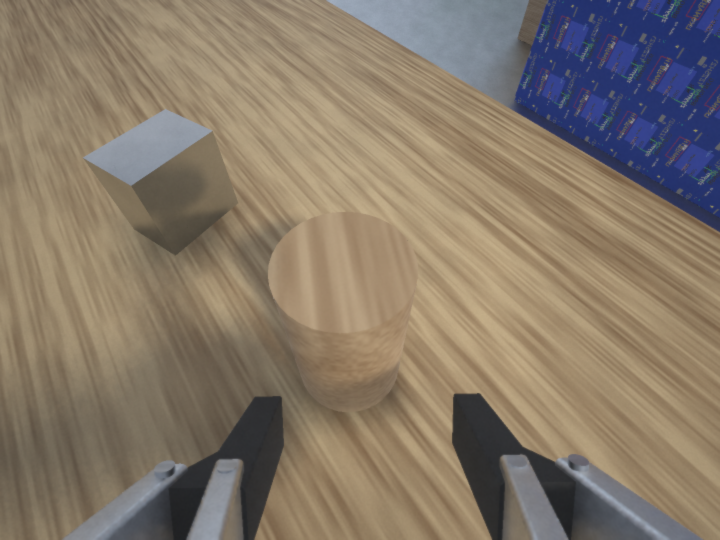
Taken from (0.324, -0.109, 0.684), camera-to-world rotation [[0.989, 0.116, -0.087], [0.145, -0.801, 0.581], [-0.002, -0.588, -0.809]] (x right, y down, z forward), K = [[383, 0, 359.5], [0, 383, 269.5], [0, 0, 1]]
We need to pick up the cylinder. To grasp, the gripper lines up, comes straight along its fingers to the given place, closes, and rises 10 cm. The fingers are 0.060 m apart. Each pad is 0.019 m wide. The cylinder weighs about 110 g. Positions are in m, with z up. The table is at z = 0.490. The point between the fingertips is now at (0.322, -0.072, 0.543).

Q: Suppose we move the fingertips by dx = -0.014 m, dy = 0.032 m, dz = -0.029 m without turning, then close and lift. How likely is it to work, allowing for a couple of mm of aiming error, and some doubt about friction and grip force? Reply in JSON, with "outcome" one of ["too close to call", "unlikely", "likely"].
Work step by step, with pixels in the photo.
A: Open fingertips: (283, 362) and (411, 360)
Their height above the table: 0.024 m
Way in: clear.
The fingers overlap it by 0.032 m from their tips.
Width at the pads: 0.051 m
Once gripped, the pads press on it about 5° from head-on.
Weight: about 110 g
Center of mass: (346, 323)
The pads can hold that.
Answer: {"outcome": "likely"}

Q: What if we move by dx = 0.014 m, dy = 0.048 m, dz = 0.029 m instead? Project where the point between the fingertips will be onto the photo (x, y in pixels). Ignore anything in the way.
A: (423, 268)

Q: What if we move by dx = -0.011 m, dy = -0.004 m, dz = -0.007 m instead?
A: (336, 431)

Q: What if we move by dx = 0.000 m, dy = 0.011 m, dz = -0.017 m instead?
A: (370, 403)

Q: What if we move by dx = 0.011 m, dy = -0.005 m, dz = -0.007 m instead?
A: (397, 444)

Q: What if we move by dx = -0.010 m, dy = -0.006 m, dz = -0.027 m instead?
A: (340, 449)

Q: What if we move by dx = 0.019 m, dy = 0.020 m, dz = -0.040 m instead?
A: (413, 404)

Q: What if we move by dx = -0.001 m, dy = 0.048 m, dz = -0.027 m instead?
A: (377, 332)
